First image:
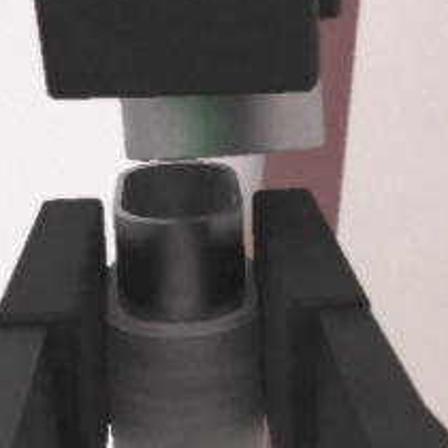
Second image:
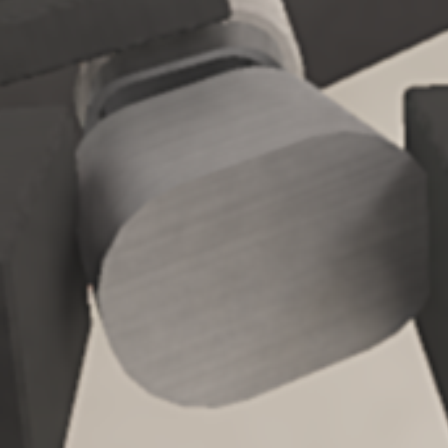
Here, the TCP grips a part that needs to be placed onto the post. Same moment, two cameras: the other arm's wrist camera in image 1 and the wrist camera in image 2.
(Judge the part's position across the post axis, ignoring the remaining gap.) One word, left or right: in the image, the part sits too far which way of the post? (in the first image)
right
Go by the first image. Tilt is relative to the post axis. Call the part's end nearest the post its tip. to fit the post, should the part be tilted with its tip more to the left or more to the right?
left
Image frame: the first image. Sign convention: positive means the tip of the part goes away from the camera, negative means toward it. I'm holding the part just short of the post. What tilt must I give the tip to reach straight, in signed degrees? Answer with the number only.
12
